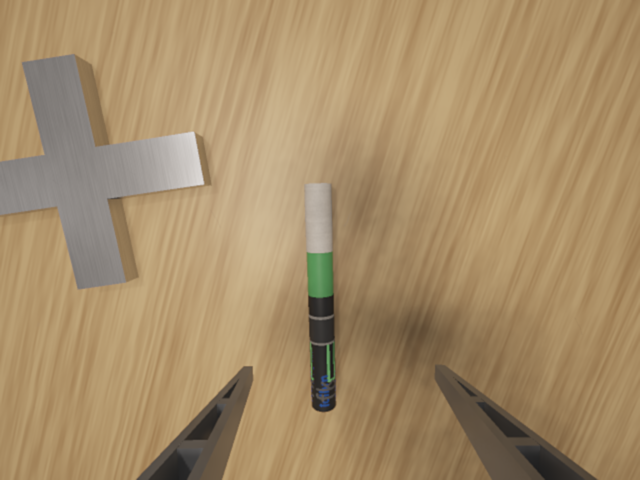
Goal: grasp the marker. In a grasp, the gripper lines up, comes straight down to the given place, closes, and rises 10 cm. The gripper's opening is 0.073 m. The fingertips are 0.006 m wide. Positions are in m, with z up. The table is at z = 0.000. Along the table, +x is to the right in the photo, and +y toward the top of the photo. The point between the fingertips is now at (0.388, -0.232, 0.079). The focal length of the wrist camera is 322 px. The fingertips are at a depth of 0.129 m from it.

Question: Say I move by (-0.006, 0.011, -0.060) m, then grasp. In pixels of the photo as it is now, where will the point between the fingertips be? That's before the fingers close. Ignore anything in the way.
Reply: (326, 299)

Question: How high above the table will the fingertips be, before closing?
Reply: 0.019 m

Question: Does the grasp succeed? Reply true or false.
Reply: false

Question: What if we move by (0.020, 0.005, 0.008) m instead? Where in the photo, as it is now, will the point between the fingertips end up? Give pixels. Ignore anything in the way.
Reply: (400, 371)

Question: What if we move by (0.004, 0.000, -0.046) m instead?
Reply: (344, 327)

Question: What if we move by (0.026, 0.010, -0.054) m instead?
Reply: (383, 305)
